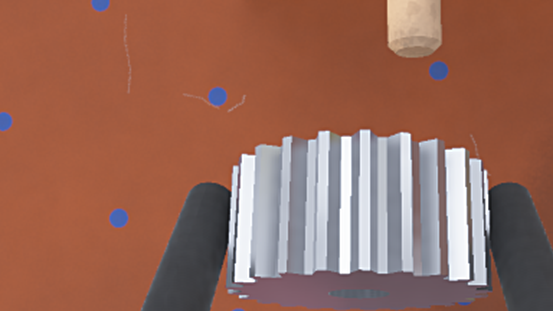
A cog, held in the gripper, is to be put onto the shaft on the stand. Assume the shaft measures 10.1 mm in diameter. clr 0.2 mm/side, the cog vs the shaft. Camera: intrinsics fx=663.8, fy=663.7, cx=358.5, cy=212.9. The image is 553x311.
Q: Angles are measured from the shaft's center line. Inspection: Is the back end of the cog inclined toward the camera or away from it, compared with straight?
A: The back end is inclined 13° toward the camera.
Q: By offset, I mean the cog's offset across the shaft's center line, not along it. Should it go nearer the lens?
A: No
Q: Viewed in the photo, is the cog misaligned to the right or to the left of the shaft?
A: Left
